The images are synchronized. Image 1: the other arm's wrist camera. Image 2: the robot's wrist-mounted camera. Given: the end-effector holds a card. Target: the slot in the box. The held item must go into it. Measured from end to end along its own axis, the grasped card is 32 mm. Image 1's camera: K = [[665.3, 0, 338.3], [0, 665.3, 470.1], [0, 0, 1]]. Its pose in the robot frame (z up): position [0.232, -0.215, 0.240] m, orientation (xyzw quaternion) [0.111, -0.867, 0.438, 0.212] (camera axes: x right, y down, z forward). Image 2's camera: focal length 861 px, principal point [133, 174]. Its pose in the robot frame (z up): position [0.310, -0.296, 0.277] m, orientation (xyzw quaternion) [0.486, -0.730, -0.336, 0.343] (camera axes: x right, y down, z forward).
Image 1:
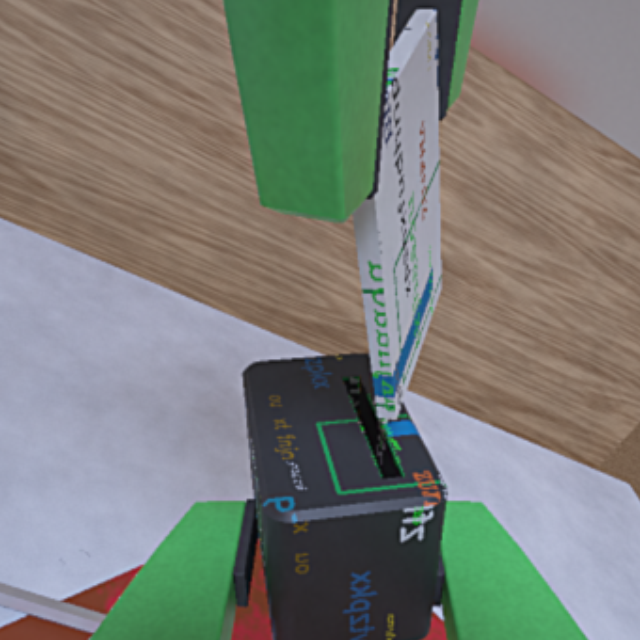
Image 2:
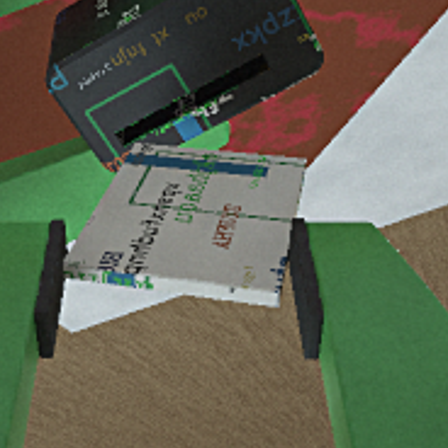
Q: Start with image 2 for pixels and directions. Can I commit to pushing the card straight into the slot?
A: Not yet. Tilt the card's tail end 15° right and 6° to the far side, pivoting on its leading end. Twist it 29° counterclockwise, as seen from its tail end. Move the card 2.3 mm left and 4.7 mm to the near side. Then push it straight in.
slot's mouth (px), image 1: [369, 420]
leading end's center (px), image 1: [412, 349]
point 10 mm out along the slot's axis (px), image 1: [372, 349]
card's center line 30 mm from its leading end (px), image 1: [396, 85]
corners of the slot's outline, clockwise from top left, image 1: [342, 376], [359, 374], [404, 475], [382, 477]
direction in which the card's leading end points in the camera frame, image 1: [0.13, 0.63, 0.77]
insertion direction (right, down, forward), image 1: [0.00, 0.81, 0.59]
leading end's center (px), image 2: [218, 156]
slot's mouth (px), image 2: [191, 102]
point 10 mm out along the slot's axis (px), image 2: [197, 133]
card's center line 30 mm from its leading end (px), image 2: [171, 275]
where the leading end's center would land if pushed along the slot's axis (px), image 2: [212, 126]
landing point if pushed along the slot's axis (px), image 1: [407, 413]
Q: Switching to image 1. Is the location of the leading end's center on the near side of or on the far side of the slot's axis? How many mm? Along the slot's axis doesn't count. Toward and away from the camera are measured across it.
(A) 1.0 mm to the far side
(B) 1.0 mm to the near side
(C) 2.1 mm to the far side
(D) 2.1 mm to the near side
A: C
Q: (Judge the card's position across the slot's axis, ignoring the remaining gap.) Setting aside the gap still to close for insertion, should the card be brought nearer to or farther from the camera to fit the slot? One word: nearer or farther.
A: nearer
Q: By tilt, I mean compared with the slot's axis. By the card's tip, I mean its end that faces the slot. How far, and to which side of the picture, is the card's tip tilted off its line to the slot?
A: 7° to the right
